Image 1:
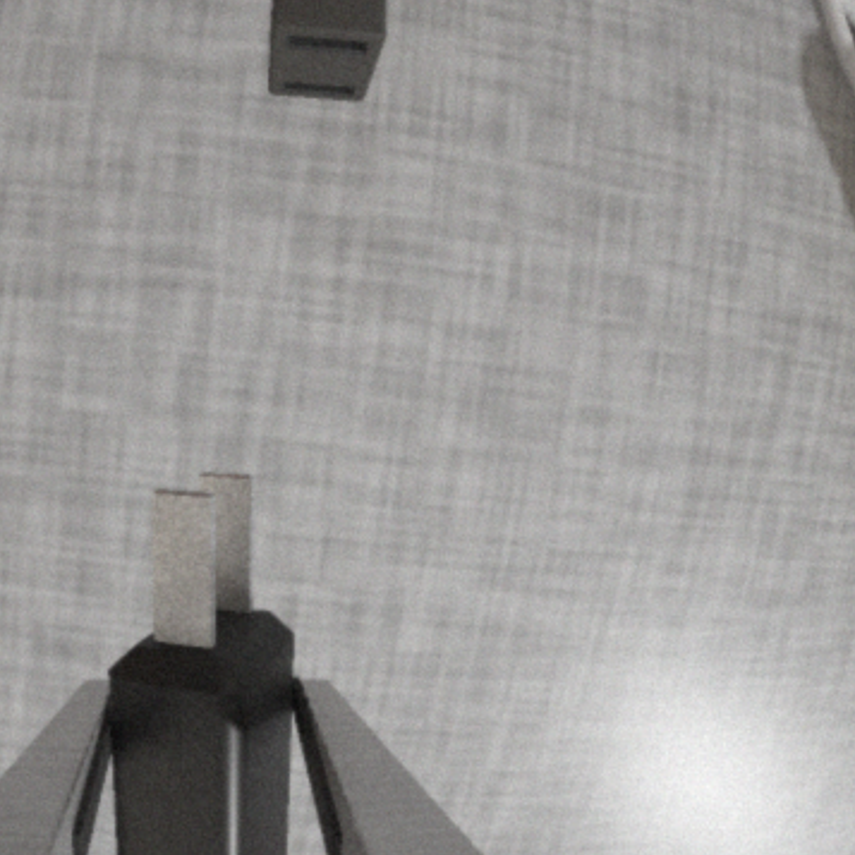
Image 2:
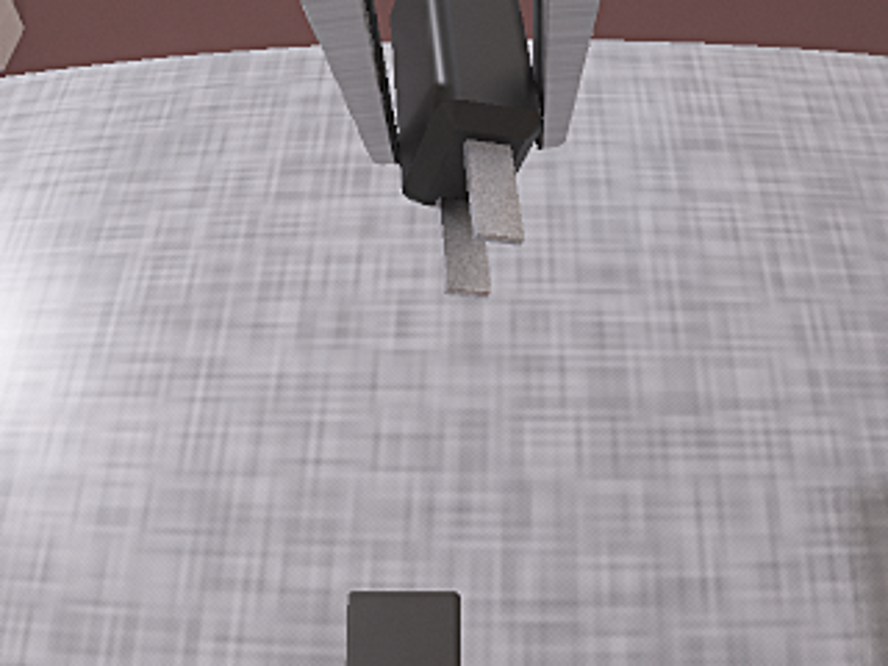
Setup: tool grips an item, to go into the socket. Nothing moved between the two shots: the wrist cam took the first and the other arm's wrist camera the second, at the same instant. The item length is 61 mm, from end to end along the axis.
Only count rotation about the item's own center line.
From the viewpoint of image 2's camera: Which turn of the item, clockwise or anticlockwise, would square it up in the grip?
Anticlockwise
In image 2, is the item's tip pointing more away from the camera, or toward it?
Toward
